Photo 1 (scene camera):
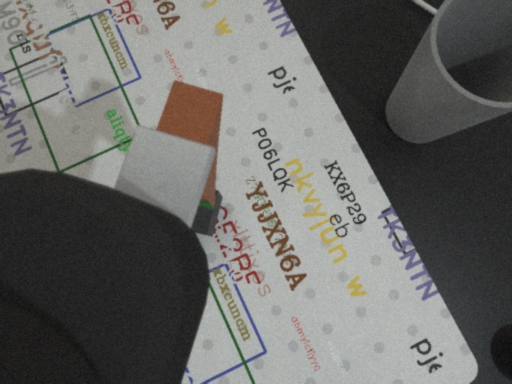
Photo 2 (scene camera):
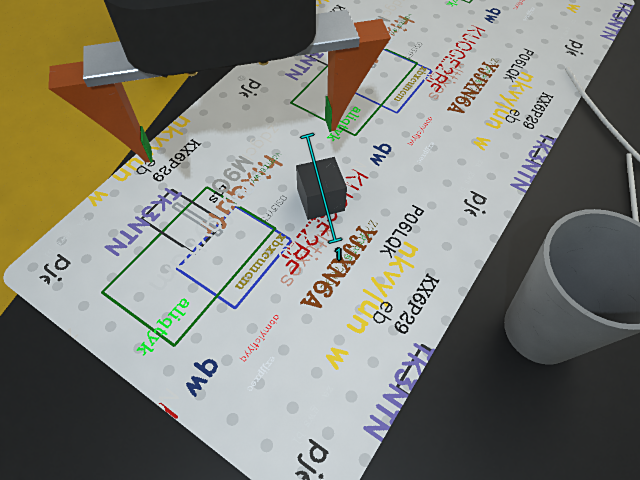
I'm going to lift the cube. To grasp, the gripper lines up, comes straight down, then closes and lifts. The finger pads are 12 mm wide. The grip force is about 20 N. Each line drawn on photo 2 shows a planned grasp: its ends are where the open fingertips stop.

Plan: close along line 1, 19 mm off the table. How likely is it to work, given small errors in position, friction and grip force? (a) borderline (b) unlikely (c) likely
c
